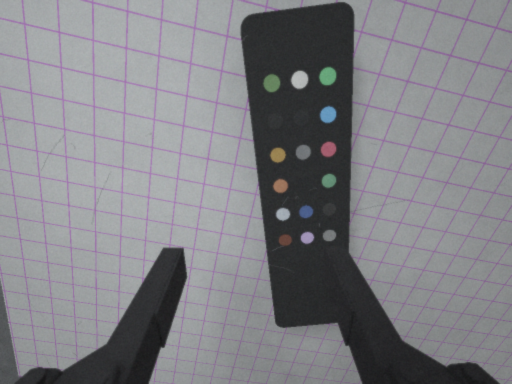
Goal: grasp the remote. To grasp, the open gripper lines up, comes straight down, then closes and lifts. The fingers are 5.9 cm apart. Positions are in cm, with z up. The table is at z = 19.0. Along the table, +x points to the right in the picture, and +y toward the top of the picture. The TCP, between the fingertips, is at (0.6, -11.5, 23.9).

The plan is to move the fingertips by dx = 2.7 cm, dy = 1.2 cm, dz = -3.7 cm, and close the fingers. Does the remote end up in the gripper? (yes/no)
yes
